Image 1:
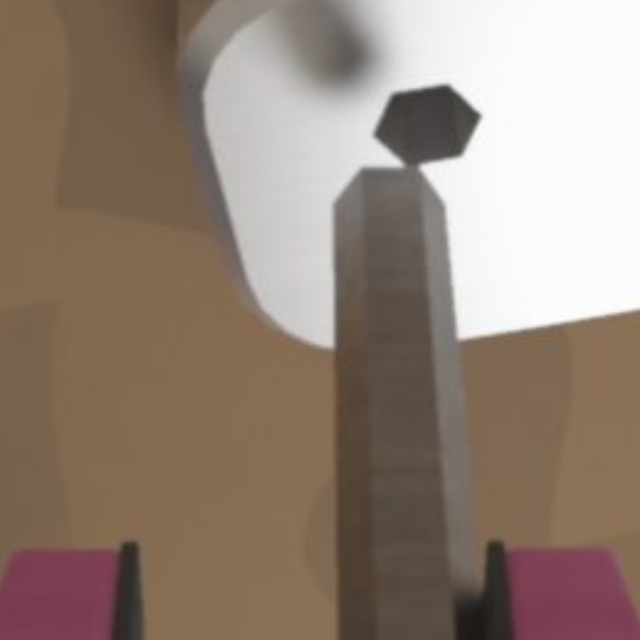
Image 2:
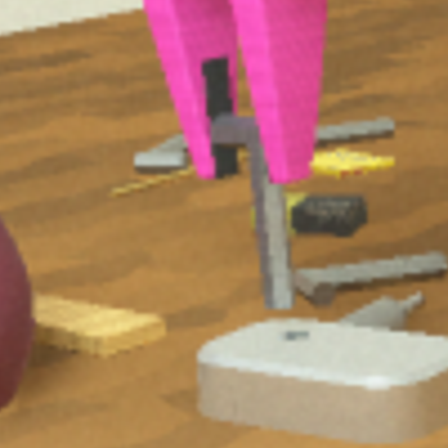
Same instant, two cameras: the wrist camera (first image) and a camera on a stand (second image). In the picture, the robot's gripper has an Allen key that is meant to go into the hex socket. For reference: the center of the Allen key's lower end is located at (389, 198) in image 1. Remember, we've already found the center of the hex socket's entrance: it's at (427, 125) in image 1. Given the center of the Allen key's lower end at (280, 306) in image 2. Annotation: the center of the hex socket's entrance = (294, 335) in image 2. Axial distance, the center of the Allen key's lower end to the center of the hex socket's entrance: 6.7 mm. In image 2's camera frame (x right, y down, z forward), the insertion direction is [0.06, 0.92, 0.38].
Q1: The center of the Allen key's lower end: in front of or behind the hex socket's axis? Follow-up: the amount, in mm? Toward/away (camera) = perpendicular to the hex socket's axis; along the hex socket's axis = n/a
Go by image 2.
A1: 2.0 mm behind

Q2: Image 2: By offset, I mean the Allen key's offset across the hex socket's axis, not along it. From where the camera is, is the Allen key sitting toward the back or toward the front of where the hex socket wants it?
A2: back

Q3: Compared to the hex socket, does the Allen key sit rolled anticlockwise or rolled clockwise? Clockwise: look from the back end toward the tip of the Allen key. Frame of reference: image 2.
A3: clockwise

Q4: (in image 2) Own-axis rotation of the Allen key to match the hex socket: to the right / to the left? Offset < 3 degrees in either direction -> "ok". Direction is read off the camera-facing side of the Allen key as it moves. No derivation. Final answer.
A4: right

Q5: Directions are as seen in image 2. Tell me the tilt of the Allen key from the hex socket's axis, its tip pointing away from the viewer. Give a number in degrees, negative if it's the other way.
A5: -2

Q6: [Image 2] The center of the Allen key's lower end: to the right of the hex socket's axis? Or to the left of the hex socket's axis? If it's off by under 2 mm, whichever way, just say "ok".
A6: left

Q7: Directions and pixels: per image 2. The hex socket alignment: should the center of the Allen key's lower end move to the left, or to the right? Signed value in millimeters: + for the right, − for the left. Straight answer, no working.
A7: 2.8
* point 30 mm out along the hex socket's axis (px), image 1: (484, 466)
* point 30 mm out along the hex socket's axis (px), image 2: (286, 211)
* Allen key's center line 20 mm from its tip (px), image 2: (272, 224)
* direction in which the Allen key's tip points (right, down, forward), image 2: [0.11, 0.93, 0.35]
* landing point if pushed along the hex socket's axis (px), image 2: (282, 334)
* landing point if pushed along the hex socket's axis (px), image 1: (380, 134)

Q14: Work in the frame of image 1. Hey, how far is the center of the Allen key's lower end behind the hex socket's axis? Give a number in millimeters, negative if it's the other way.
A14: 0.2

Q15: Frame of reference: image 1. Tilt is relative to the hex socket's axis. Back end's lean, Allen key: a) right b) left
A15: b

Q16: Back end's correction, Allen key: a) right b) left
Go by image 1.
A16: a
